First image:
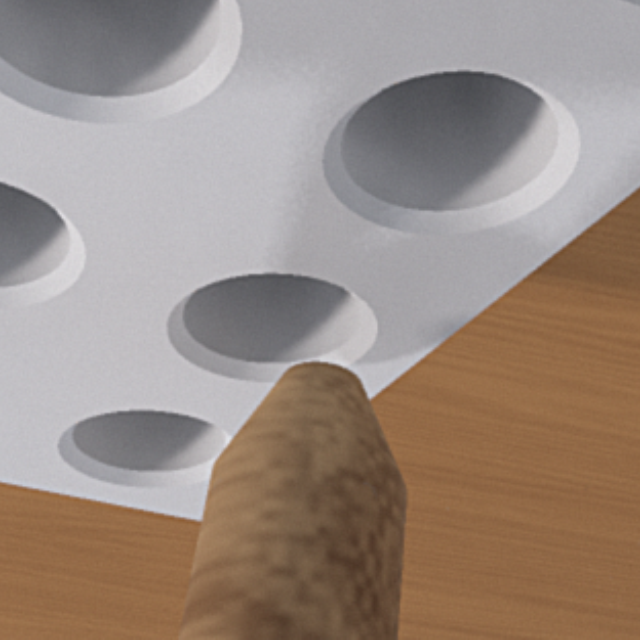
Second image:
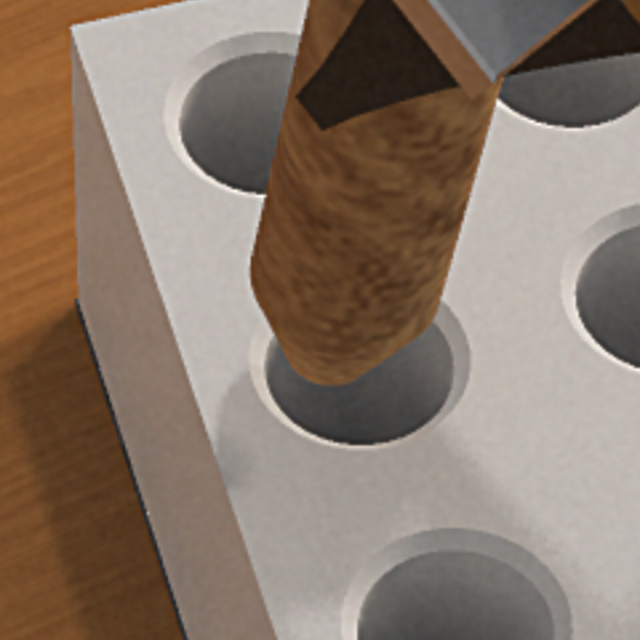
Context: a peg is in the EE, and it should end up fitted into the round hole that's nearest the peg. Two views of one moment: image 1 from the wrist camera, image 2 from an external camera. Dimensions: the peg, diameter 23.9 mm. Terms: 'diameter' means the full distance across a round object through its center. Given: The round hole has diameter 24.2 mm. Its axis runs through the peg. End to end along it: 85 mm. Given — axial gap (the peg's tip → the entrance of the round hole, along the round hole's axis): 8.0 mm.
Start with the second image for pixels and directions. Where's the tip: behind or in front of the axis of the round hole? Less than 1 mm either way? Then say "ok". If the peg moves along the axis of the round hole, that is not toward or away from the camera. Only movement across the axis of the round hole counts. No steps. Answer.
in front
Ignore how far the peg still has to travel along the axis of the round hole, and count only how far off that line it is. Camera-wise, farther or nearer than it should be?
Nearer
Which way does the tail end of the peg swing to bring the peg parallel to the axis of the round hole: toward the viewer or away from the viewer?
toward
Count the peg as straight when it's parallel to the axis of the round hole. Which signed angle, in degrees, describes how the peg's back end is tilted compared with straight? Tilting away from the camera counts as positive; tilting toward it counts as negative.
+4°
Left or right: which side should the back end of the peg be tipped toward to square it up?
Left
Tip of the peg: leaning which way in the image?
Left
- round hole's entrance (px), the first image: (272, 331)
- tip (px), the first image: (322, 383)
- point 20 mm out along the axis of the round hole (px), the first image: (270, 473)
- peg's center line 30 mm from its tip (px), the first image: (291, 616)
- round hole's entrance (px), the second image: (359, 358)
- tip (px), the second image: (327, 353)
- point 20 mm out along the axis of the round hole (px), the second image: (365, 264)
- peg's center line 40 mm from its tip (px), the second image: (380, 142)
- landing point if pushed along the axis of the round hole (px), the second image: (325, 389)
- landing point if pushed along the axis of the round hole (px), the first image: (321, 330)
